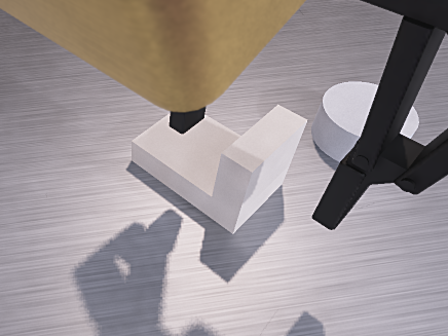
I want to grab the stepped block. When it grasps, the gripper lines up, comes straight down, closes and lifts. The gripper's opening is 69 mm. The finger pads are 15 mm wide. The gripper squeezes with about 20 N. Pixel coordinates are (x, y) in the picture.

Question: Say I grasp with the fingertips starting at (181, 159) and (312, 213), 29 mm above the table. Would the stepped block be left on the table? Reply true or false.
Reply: false
